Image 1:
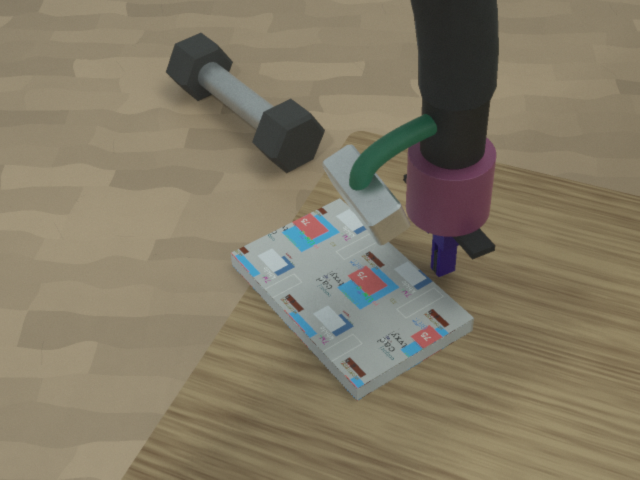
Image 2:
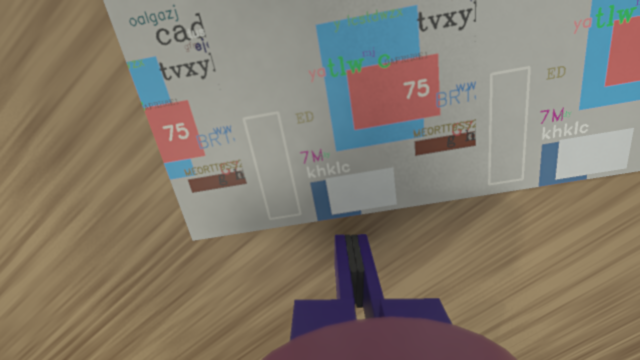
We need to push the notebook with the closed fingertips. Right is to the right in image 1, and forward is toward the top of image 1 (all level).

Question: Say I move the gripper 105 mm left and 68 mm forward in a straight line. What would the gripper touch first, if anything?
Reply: The notebook
